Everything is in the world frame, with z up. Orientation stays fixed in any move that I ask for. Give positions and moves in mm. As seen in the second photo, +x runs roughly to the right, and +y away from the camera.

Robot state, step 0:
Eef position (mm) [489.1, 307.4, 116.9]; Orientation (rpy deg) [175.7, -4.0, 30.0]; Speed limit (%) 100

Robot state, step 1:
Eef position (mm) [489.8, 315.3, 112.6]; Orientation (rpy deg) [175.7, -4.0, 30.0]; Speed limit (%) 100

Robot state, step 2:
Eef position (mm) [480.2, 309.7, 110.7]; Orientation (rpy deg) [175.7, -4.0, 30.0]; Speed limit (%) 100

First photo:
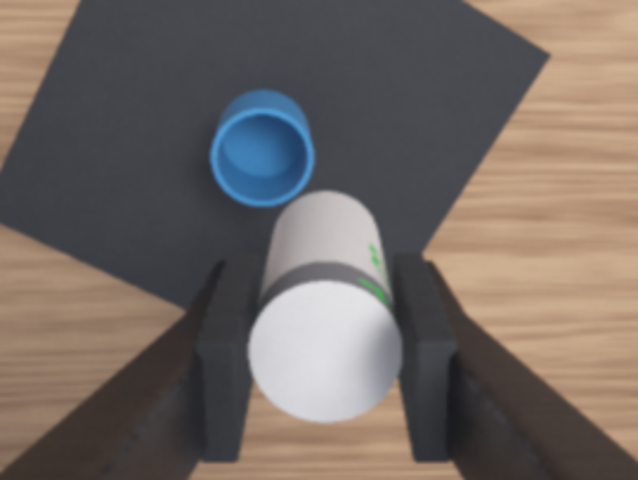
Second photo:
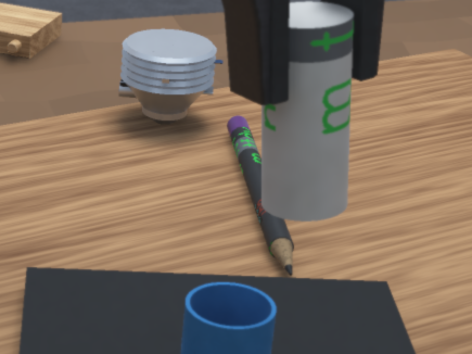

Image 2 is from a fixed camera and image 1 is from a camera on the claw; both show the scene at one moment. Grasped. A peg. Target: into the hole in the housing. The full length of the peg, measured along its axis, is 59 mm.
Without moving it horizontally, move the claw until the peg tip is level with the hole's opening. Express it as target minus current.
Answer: [0.0, 0.0, -37.8]
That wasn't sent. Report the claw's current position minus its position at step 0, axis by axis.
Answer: [-8.9, 2.3, -6.2]
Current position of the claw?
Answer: [480.2, 309.7, 110.7]
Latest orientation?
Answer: [175.7, -4.0, 30.0]
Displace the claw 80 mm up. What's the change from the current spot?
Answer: [0.0, 0.0, 80.0]
